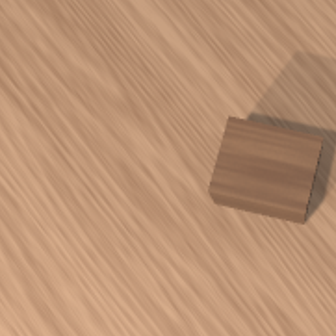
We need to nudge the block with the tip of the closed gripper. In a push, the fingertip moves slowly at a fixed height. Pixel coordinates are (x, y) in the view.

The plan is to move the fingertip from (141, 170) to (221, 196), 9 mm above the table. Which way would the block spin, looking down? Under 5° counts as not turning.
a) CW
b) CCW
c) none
b
